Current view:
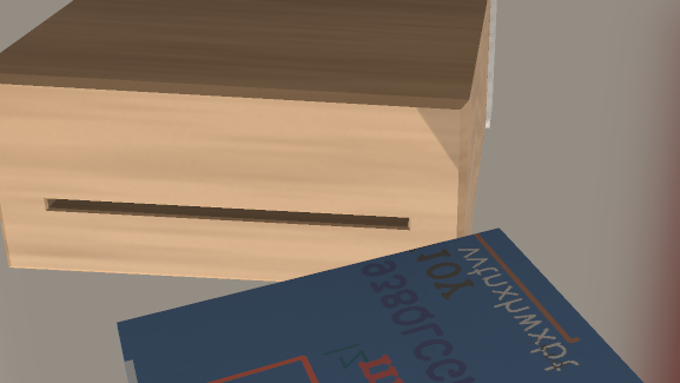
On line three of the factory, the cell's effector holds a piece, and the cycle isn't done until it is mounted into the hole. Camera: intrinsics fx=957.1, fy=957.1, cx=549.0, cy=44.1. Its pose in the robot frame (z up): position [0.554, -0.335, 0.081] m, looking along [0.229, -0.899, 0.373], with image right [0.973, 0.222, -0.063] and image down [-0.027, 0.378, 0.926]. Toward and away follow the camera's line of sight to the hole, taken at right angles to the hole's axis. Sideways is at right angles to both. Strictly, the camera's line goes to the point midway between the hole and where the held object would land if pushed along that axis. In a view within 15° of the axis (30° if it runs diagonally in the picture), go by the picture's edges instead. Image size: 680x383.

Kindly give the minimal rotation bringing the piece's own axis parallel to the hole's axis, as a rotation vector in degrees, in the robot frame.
[3, 1, 29]
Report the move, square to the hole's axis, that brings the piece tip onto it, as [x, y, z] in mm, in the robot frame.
[-17.1, -3.9, -0.4]
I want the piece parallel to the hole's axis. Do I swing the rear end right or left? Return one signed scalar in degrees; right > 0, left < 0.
-25
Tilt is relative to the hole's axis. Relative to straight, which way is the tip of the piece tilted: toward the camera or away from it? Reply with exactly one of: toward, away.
away
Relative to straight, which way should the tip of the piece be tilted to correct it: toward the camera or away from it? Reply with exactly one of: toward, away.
toward
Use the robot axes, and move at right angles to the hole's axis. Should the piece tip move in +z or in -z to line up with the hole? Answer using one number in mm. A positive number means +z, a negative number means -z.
-0.4
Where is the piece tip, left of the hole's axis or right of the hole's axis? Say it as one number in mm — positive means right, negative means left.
16.3
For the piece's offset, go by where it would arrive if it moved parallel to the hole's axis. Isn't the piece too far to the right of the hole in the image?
Yes
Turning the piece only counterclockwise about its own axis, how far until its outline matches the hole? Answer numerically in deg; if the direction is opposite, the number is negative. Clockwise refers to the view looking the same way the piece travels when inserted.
-1
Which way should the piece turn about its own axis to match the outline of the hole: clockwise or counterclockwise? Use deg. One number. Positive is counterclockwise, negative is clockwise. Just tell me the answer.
-1
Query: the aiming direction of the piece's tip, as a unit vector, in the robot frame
[-0.27, -0.96, 0.05]
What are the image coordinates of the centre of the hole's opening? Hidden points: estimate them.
(228, 213)
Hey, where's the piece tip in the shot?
(325, 272)
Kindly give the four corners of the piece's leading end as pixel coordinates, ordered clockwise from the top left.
(128, 318), (490, 229), (490, 234), (129, 324)
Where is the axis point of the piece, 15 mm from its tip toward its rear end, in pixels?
(359, 332)
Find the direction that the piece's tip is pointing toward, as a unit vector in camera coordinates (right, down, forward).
[-0.48, -0.31, 0.82]
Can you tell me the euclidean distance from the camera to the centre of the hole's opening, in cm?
15.6 cm
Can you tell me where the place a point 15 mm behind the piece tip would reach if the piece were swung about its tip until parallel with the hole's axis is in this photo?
(299, 343)
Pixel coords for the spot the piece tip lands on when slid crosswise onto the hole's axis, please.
(199, 263)
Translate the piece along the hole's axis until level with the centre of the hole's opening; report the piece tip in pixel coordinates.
(343, 222)
